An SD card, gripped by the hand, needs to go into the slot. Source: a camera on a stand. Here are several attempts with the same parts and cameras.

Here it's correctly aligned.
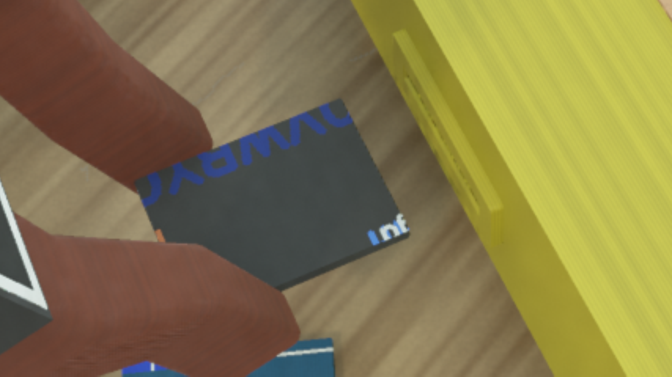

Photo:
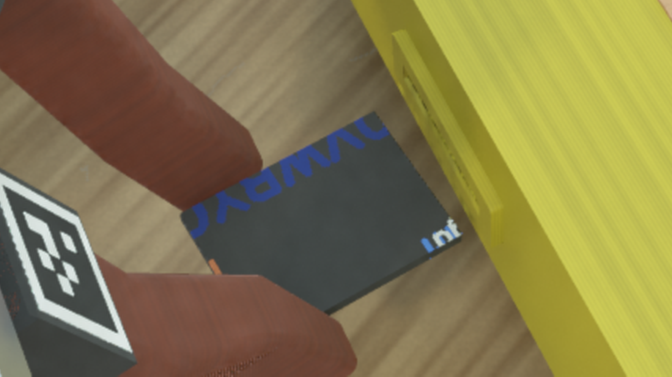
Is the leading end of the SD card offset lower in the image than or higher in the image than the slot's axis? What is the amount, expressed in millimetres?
3.4 mm lower
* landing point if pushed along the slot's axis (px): x=448, y=161
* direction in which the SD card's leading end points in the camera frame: [0.85, -0.43, 0.29]

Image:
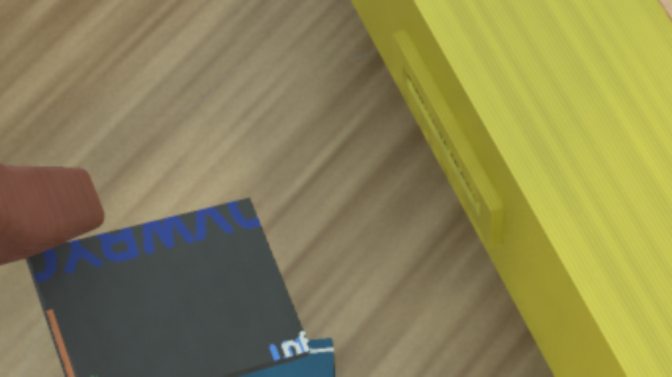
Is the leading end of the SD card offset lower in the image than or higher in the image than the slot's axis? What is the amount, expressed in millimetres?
8.9 mm lower
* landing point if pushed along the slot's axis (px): x=469, y=194
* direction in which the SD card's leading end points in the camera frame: [0.88, -0.17, 0.44]

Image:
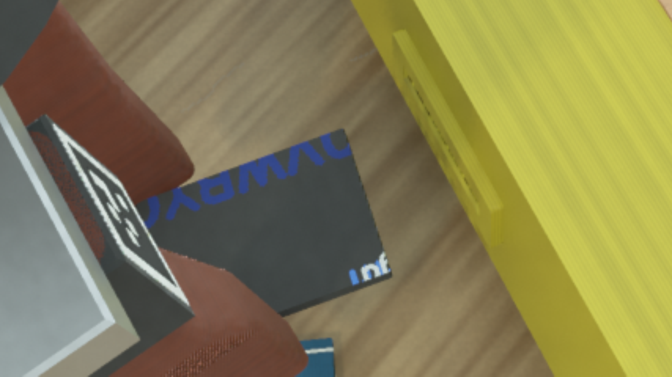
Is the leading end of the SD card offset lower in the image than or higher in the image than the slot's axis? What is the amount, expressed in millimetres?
4.2 mm lower
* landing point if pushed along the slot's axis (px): x=452, y=165
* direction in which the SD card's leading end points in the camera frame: [0.94, -0.34, 0.02]

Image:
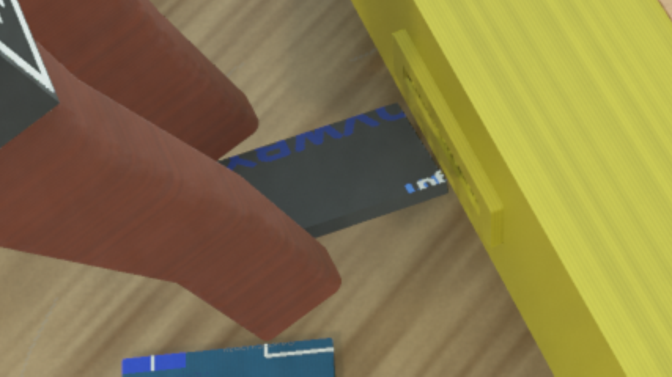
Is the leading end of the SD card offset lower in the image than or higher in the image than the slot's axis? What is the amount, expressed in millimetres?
0.1 mm higher
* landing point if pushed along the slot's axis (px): x=439, y=138
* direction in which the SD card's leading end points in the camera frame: [0.94, -0.30, 0.18]

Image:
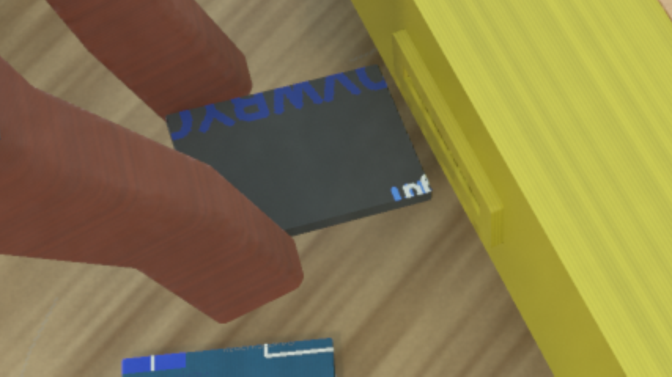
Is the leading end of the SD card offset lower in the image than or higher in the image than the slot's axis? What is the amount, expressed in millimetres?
3.1 mm higher
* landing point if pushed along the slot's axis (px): x=431, y=118
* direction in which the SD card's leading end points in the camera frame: [0.94, -0.22, 0.25]

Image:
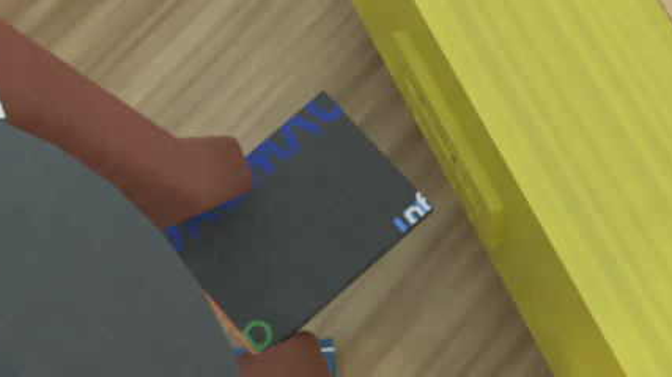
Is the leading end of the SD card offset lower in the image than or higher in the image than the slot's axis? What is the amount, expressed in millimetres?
2.0 mm higher
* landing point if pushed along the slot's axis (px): x=435, y=125
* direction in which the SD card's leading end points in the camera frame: [0.75, -0.64, 0.19]

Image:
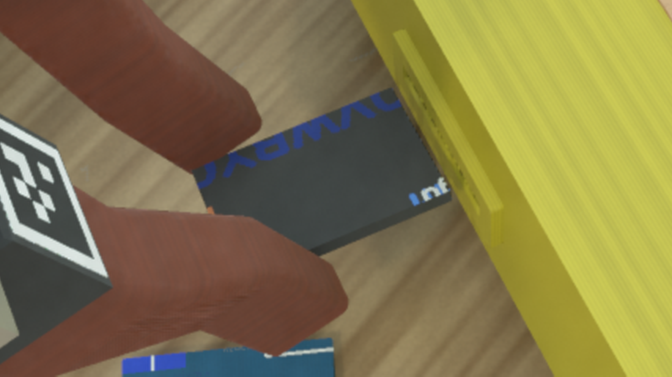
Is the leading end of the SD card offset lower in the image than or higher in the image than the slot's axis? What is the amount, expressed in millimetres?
0.6 mm higher
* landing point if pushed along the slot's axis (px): x=435, y=136
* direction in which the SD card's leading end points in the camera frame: [0.92, -0.37, 0.16]
